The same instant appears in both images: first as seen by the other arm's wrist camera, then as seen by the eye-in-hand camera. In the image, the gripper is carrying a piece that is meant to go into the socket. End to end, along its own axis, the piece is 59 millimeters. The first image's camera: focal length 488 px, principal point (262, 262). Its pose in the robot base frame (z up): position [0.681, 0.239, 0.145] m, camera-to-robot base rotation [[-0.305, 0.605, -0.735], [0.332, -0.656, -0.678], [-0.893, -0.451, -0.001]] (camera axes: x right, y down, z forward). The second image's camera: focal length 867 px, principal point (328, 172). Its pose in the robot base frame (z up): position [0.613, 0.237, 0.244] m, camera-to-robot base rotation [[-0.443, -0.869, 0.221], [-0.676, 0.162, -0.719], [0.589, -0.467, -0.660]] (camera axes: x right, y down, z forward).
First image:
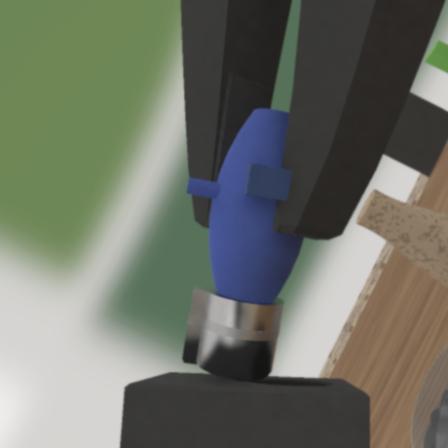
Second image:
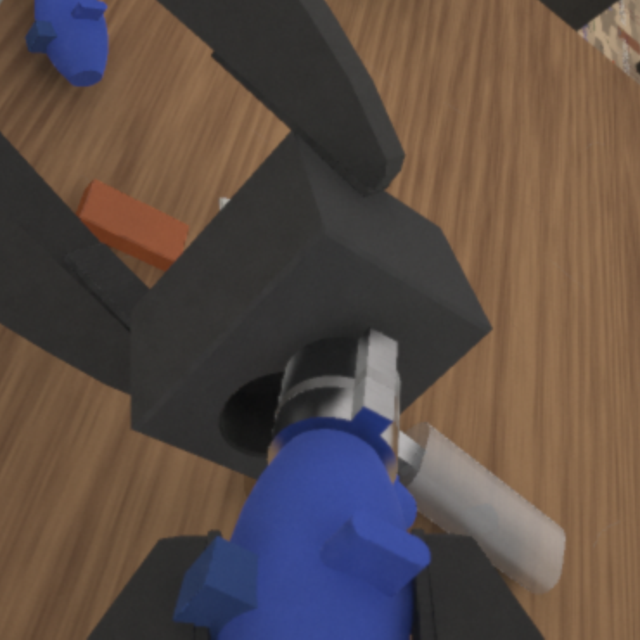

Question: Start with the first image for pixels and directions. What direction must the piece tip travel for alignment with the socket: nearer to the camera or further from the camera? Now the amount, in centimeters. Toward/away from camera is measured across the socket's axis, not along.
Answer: nearer, 0.2 cm
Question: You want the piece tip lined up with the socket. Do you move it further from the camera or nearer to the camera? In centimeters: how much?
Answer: nearer, 0.2 cm
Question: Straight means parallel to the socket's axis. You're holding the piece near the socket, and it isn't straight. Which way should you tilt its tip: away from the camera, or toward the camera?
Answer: toward
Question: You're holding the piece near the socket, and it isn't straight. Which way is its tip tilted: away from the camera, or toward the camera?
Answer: away
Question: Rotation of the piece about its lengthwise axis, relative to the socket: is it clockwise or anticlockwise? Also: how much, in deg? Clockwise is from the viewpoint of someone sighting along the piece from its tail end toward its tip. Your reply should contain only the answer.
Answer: anticlockwise, 10°
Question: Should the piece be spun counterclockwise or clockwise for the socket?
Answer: Clockwise
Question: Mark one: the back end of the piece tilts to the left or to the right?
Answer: right
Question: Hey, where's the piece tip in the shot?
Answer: (233, 366)
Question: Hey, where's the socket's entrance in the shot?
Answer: (290, 382)
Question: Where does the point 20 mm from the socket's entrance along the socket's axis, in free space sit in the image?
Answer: (292, 295)
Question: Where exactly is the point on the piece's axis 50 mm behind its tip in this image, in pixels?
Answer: (270, 153)
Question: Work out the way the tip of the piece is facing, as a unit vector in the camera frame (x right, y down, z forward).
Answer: [-0.17, 0.98, 0.10]
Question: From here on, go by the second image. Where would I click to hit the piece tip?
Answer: (342, 380)
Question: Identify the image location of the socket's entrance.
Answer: (279, 416)
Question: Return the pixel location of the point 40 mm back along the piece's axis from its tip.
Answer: (313, 615)
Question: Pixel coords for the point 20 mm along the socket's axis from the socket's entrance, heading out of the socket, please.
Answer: (299, 520)
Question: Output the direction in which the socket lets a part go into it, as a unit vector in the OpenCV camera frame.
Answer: [-0.19, -0.53, 0.83]
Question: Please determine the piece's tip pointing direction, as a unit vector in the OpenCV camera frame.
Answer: [0.10, -0.49, 0.87]
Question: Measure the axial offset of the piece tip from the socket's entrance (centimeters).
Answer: 0.3 cm
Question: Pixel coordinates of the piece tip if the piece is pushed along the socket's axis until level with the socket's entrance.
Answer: (338, 366)
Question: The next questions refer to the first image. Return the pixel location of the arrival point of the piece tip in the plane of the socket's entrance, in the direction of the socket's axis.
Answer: (232, 379)
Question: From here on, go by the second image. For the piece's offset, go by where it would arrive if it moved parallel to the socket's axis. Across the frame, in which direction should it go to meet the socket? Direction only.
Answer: left
